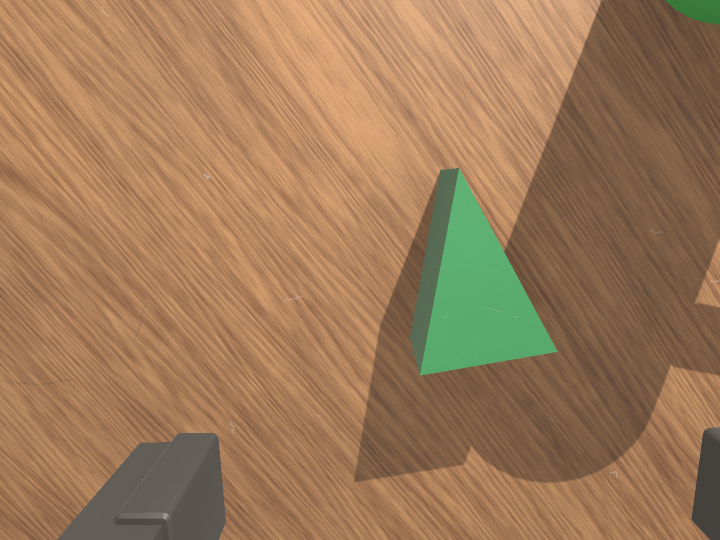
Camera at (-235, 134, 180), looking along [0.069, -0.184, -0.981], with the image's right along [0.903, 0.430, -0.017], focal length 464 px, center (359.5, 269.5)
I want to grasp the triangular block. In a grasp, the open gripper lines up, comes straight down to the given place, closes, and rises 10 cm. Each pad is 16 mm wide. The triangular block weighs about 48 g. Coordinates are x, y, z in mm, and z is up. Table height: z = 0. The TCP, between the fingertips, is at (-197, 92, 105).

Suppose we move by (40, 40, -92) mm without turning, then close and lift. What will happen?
A finger hits the triangular block on the way in.

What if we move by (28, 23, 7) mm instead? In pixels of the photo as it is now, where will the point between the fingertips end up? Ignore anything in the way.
(683, 457)

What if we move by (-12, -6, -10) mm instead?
(382, 444)
